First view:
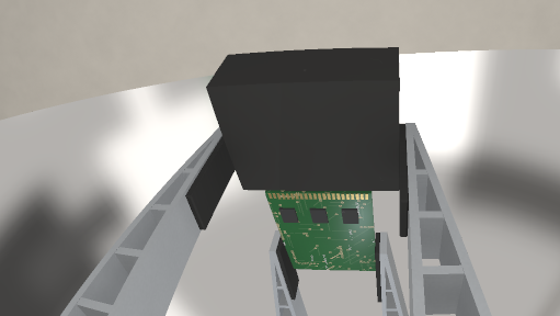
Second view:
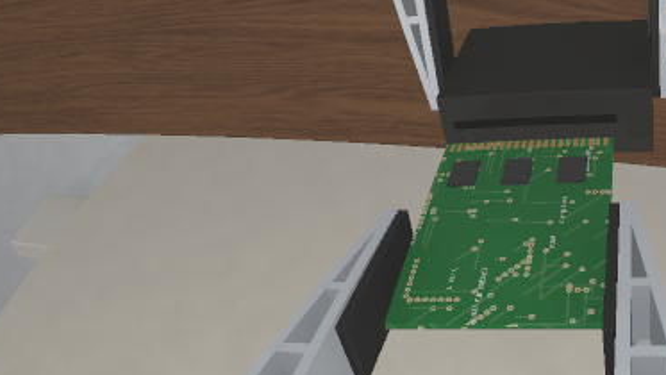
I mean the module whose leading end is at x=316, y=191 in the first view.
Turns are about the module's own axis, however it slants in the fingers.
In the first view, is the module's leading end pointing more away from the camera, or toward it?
toward
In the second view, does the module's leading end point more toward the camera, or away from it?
away
